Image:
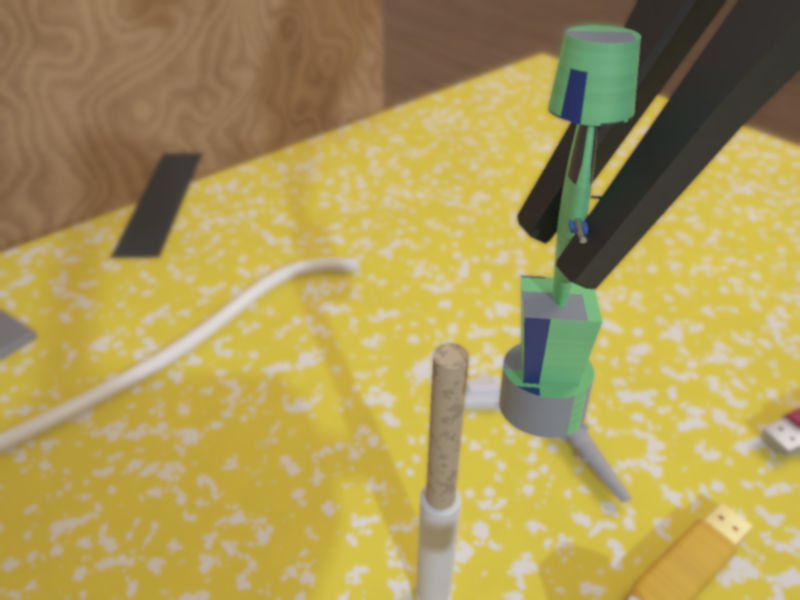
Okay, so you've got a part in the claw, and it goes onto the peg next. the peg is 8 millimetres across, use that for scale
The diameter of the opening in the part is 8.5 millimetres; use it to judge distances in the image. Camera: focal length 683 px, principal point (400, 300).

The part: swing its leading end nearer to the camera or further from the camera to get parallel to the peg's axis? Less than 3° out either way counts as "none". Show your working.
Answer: If it were straight, the part would be seen about 42° from end-on
It's seen about 48° from end-on
Its top leans 48 - 42 = 6° further from the camera, so its leading end points nearer to the camera
Answer: Further
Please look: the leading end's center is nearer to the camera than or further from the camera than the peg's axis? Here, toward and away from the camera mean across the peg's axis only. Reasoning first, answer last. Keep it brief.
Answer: Leading end at (541, 407), peg at (451, 355)
Gap along the axis ≈ 2.1 mm
Pushed straight on, it lands at (540, 414)
Its miss has a component of 44.3 px nearer to the camera
Scale that way ≈ 3.5 px/mm
Offset = 44.3 / 3.5 = 12.7 mm
Answer: Nearer
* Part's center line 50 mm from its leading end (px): (580, 171)
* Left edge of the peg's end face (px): (433, 352)
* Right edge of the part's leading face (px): (586, 413)
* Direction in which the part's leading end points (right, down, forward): [0.00, 0.82, 0.57]
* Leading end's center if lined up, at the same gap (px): (451, 348)
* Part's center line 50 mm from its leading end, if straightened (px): (588, 186)
